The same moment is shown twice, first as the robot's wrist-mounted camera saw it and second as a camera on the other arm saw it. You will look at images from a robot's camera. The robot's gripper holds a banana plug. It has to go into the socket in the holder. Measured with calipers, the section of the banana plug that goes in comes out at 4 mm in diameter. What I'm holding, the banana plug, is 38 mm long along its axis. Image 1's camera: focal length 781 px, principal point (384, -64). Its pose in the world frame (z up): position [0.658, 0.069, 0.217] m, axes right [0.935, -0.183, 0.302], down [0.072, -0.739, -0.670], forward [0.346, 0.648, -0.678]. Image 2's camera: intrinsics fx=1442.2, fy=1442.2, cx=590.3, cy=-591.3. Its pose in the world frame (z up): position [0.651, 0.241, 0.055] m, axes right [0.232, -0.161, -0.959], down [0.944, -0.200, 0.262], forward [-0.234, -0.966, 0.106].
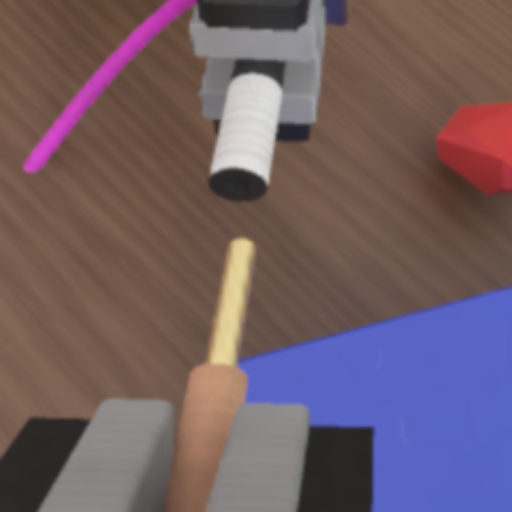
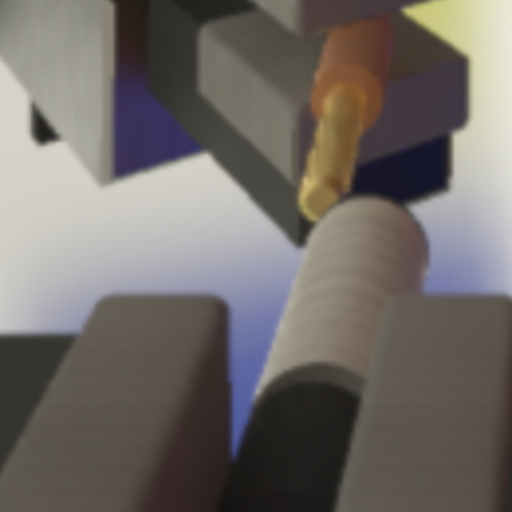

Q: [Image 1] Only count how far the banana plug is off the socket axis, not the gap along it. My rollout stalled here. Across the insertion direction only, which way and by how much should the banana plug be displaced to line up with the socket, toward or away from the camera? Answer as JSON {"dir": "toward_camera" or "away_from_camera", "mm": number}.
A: {"dir": "away_from_camera", "mm": 6.6}
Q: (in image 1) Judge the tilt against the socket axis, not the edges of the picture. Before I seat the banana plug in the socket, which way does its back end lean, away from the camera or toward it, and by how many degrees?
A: Toward the camera, by 3 degrees.
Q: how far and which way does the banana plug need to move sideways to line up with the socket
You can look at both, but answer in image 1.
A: 2.3 mm left
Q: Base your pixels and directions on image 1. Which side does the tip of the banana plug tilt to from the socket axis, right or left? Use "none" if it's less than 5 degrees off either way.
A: none
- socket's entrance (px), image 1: (237, 185)
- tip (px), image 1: (242, 243)
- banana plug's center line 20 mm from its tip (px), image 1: (216, 394)
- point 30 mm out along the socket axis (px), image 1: (199, 389)
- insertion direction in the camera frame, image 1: [0.02, -0.63, 0.78]
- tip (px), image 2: (321, 202)
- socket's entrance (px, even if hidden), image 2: (367, 255)
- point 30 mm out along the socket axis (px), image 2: (417, 71)
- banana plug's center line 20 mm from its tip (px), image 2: (349, 89)
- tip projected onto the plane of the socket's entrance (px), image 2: (288, 299)
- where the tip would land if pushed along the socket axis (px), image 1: (256, 163)
